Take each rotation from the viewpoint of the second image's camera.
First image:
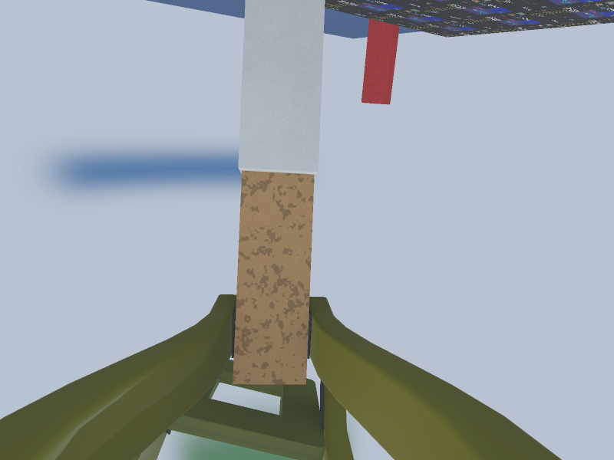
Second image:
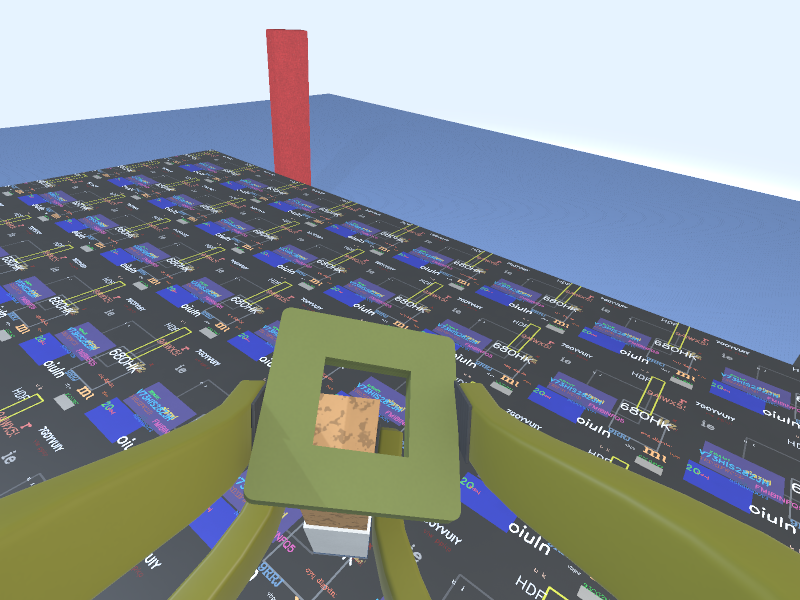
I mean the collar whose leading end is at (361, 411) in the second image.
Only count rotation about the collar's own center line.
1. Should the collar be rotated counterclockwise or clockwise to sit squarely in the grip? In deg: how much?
3° counterclockwise
